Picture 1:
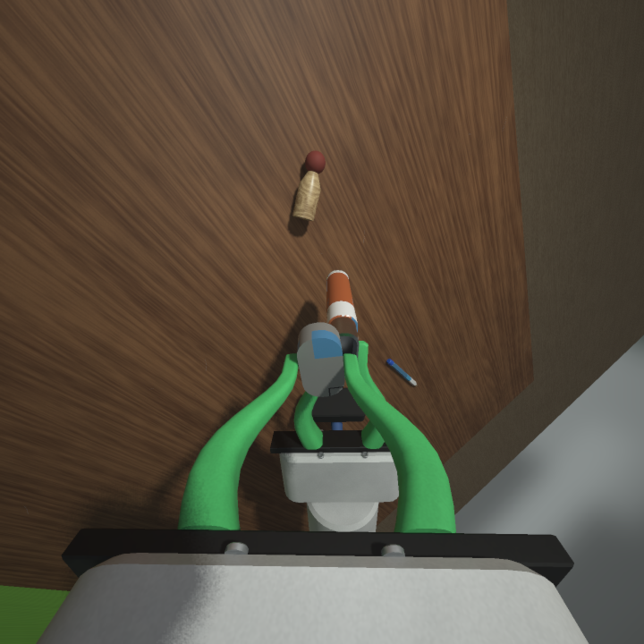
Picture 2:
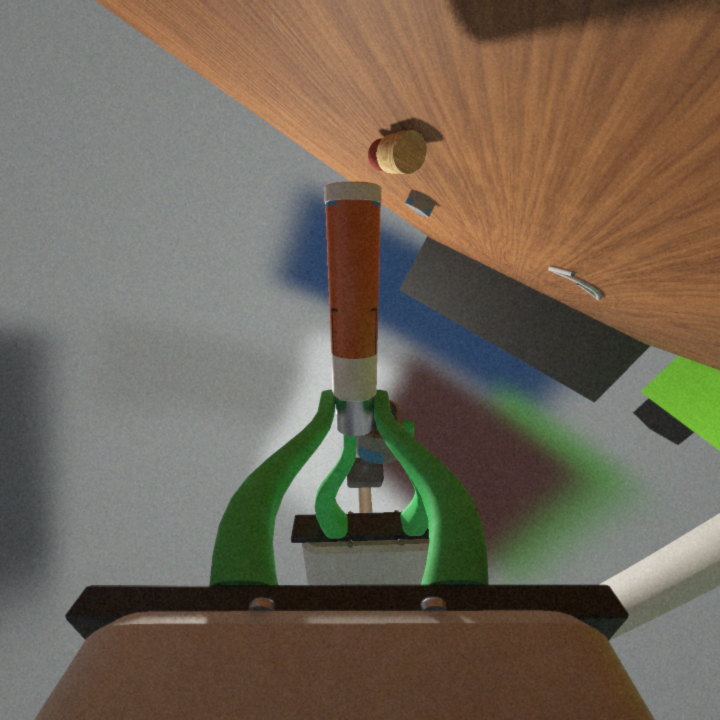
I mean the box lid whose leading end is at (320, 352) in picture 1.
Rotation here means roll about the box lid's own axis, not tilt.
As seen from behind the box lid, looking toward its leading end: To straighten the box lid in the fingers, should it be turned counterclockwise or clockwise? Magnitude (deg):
clockwise, 6 degrees
